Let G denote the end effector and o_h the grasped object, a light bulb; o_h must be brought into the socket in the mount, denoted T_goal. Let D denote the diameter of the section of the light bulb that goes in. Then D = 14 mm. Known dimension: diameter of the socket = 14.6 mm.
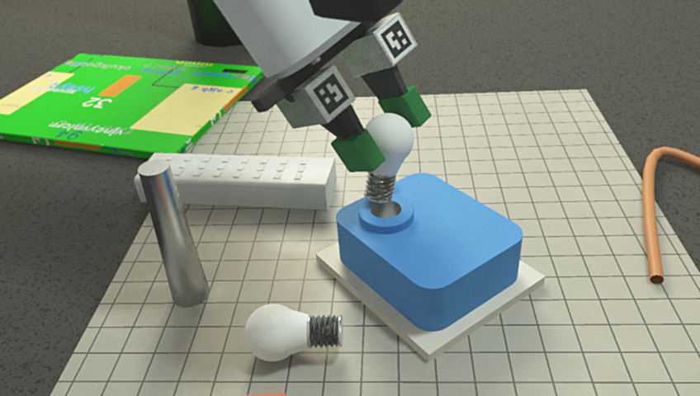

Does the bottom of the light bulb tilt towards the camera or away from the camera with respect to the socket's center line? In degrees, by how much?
towards, 13 degrees

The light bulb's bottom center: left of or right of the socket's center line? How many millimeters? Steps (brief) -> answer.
Bottom at (377, 197), socket at (385, 209)
Gap along the axis ≈ 2.1 mm
Pushed straight in, it lands at (377, 201)
Its miss has a component of 7.8 px left
Scale that way ≈ 2.12 px/mm
Offset = 7.8 / 2.12 = 3.7 mm
Answer: left, 3.7 mm

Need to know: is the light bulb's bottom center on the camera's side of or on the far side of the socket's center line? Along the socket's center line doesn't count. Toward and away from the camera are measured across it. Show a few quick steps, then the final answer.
Bottom at (377, 197), socket at (385, 209)
Gap along the axis ≈ 2.1 mm
Pushed straight in, it lands at (377, 201)
Its miss has a component of 8.4 px away from the camera
Scale that way ≈ 1.24 px/mm
Offset = 8.4 / 1.24 = 6.8 mm
Answer: far side

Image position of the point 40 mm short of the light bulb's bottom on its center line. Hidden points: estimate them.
(392, 116)

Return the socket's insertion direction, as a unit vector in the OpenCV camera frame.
[0.06, 0.82, 0.57]

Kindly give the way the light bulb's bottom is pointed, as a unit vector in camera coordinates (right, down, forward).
[-0.15, 0.92, 0.38]

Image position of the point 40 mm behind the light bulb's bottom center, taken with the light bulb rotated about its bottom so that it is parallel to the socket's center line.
(374, 122)

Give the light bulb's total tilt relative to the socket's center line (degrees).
18 degrees
